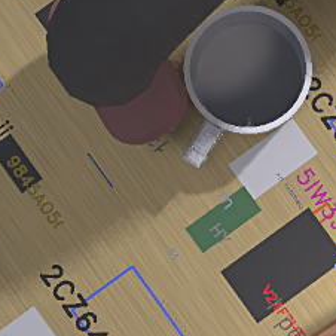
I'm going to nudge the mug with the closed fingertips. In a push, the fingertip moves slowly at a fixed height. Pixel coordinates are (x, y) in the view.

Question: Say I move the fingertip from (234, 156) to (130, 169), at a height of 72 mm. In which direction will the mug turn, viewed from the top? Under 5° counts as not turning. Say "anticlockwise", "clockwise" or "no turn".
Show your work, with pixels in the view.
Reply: In the view, it goes mostly left.
The center of mass is at (243, 81).
The push's line passes below the center of mass.
Pushing left, below the center of mass, turns it clockwise.
Answer: clockwise
